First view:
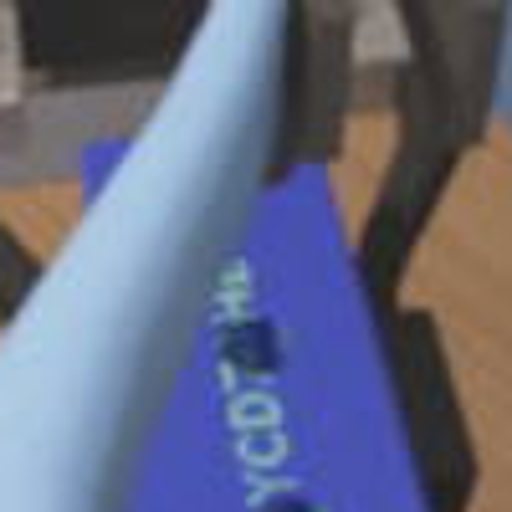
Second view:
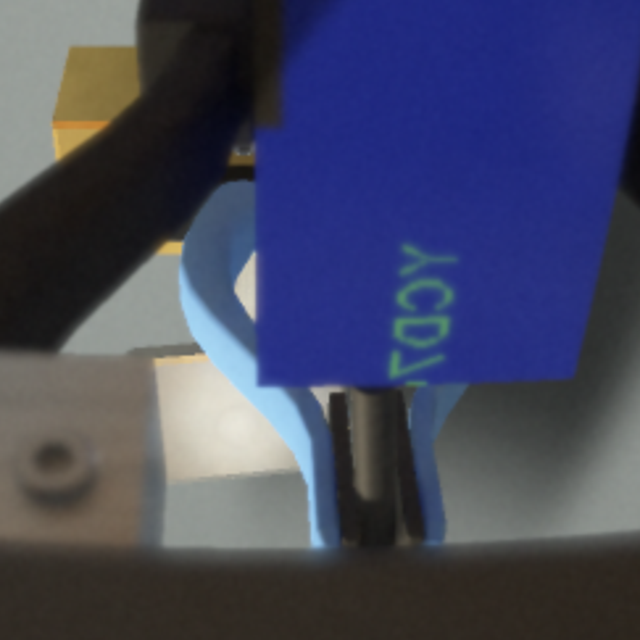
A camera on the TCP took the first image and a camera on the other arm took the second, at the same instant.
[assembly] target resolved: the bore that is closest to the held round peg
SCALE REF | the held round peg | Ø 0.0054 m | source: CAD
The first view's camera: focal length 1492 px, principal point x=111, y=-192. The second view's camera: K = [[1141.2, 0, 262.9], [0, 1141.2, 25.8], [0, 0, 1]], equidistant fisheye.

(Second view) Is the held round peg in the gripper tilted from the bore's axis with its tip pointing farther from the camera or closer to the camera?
Closer

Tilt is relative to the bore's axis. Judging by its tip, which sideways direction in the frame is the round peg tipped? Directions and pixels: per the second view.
Left

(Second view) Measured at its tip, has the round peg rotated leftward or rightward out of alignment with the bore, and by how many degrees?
Leftward, 4°

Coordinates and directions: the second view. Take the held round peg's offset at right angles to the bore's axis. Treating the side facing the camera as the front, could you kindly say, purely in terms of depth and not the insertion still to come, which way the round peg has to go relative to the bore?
Toward the front

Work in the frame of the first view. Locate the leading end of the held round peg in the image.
x=262, y=160

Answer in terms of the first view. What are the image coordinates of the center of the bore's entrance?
x=256, y=342

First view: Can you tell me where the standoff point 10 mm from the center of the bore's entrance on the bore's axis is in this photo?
x=259, y=276

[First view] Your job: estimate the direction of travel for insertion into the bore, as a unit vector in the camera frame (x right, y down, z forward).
[0.03, 0.80, 0.59]

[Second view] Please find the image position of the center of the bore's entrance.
x=400, y=192

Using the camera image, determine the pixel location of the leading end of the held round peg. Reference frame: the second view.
x=373, y=377

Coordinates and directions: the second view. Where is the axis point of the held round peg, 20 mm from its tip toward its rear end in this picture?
x=375, y=473

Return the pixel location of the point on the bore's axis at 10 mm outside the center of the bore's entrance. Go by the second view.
x=394, y=269

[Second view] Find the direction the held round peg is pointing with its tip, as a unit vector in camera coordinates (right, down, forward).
[-0.08, -0.83, -0.54]

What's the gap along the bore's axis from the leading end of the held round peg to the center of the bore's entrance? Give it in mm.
28.6 mm

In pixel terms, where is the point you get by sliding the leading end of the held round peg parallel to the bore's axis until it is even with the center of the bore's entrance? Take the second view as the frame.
x=389, y=178

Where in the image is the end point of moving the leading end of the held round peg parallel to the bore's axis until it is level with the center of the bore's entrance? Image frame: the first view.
x=252, y=366

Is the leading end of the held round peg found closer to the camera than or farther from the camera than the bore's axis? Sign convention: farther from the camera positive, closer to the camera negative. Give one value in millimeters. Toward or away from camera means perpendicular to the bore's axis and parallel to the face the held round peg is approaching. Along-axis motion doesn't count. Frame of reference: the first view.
-2.5

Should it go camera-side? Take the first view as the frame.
No.
